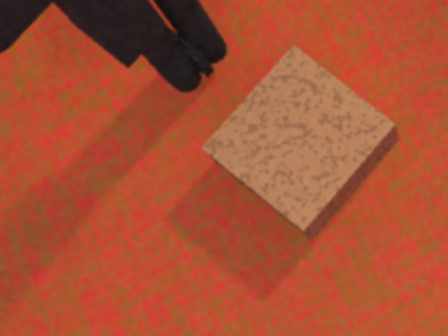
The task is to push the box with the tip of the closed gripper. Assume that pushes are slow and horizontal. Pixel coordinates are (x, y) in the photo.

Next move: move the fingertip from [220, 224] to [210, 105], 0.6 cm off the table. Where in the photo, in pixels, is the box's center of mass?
[302, 143]

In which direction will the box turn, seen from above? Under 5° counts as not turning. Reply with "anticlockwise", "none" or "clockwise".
clockwise
